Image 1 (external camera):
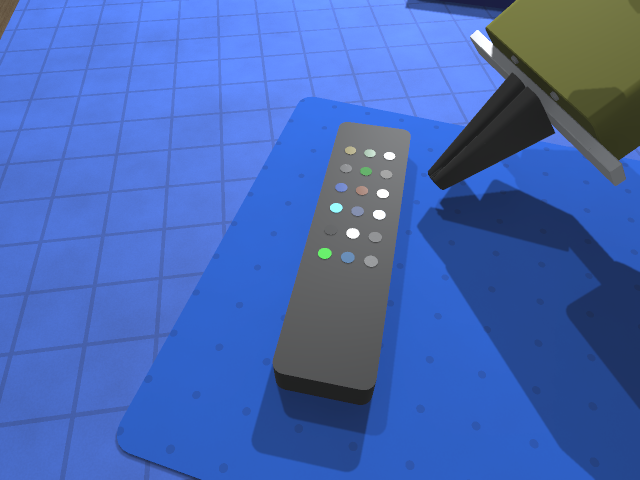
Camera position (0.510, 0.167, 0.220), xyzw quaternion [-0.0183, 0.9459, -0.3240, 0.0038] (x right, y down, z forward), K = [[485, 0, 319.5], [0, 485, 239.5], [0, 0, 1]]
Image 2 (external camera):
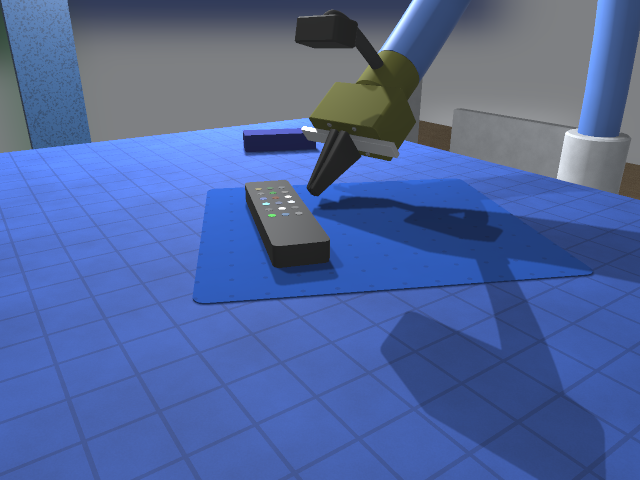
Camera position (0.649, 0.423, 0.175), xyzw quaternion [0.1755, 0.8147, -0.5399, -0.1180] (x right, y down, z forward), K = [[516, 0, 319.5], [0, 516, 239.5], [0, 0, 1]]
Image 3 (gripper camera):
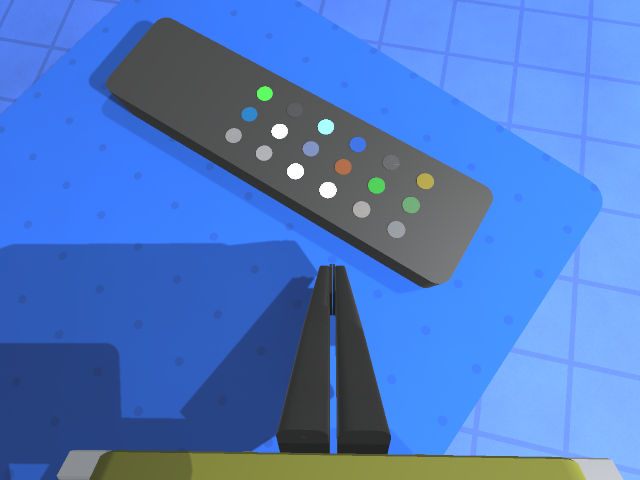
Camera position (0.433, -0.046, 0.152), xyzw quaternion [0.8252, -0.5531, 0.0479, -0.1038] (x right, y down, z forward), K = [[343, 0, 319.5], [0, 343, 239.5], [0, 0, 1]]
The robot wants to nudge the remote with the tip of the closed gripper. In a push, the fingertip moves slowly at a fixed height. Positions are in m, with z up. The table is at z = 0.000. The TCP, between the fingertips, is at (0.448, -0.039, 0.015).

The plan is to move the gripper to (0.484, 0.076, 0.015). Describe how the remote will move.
It slides along with almost no turn.

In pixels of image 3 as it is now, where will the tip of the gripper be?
(128, 109)

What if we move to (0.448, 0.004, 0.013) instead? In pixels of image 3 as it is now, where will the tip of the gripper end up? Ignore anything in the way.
(236, 236)
